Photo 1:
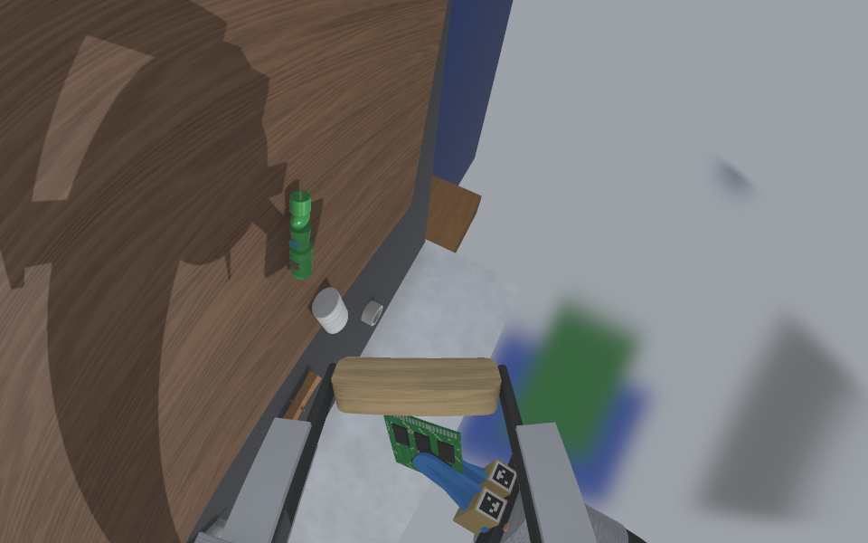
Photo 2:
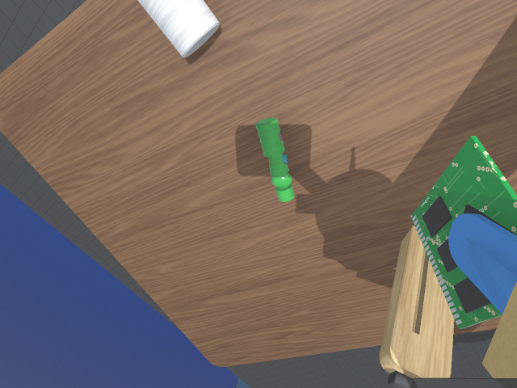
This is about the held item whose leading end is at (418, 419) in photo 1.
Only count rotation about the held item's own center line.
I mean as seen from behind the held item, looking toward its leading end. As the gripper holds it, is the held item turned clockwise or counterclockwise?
Counterclockwise
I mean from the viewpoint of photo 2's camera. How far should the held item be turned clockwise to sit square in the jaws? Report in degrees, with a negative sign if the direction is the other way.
5
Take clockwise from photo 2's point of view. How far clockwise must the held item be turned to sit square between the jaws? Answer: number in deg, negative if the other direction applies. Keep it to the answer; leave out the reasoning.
5
